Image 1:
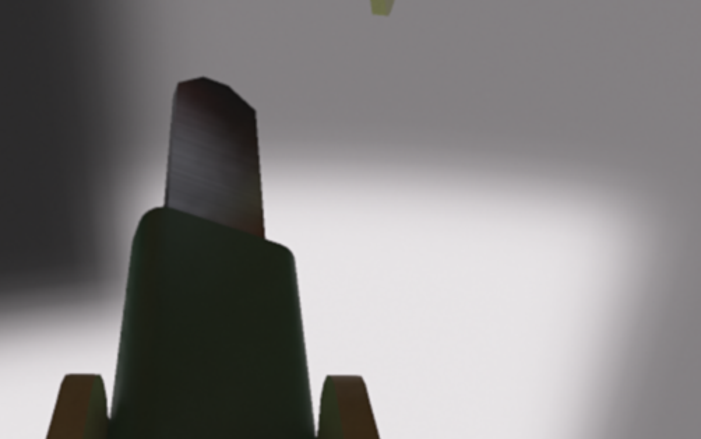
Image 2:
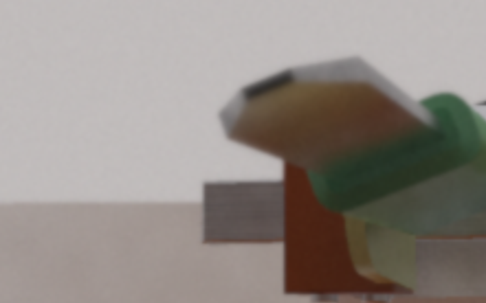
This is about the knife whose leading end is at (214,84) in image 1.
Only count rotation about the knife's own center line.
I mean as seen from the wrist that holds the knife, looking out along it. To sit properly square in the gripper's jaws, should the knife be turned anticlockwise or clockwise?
Anticlockwise
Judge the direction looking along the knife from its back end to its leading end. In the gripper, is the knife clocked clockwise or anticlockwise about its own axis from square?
Clockwise
